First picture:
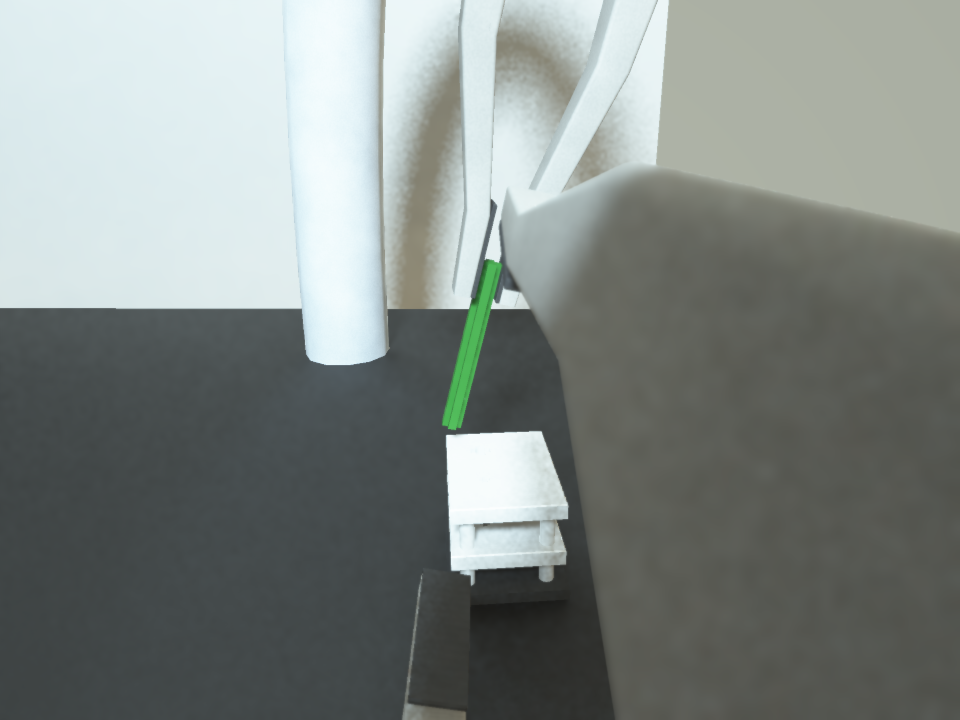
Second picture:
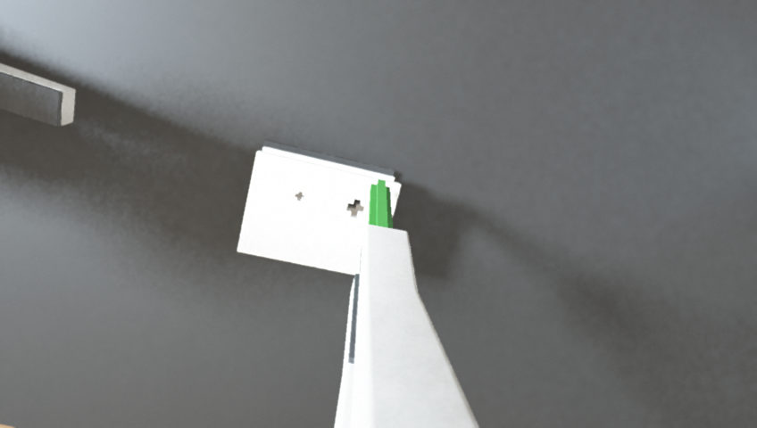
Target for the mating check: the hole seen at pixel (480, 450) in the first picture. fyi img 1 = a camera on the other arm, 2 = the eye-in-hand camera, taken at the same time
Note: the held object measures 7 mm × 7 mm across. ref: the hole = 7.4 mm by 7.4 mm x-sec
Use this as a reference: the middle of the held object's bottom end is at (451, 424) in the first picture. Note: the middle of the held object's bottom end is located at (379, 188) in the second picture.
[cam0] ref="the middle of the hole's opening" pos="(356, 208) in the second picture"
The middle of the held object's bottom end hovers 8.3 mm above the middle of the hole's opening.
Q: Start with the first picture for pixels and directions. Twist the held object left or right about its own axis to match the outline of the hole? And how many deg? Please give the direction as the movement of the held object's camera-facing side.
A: 3° left
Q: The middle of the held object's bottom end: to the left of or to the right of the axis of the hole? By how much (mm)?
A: 10.7 mm left
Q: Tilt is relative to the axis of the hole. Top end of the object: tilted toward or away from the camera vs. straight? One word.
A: toward
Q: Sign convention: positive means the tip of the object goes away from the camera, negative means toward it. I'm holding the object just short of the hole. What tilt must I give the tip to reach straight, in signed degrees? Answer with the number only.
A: -2
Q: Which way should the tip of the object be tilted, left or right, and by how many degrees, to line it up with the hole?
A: Right, 14 degrees
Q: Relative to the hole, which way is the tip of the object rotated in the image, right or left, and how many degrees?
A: Left, 14 degrees
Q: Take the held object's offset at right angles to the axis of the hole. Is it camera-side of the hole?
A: No.
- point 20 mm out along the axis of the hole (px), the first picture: (479, 401)
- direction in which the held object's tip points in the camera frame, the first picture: [-0.23, 0.91, 0.35]
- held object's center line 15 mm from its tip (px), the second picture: (380, 206)
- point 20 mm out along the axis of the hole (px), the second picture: (359, 221)
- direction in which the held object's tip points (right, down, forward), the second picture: [0.00, -0.43, 0.90]
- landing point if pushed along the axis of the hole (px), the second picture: (377, 185)
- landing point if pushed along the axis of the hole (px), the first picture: (451, 444)
